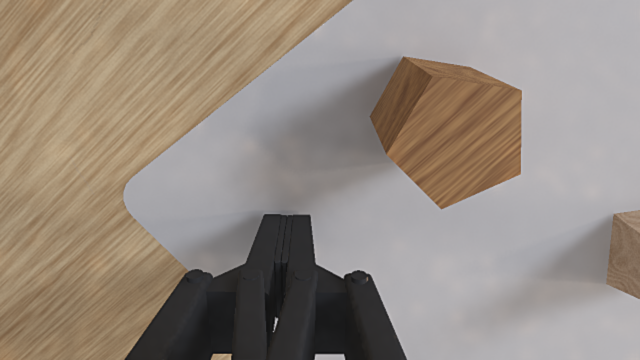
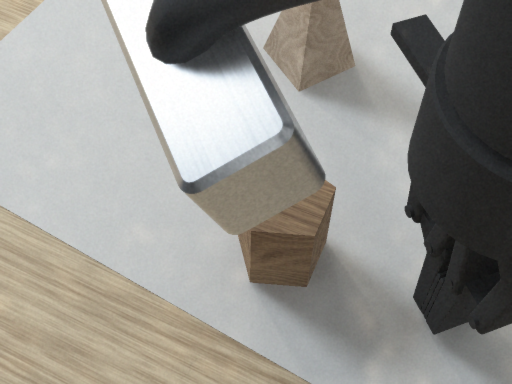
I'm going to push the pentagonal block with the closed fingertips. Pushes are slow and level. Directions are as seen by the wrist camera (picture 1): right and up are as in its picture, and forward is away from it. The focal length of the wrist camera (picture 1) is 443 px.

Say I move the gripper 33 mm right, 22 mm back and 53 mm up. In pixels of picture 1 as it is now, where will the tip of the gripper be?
(385, 82)

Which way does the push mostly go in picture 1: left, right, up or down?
up

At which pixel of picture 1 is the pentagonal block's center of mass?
(440, 123)

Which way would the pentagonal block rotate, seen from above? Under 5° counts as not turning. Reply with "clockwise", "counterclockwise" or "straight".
clockwise
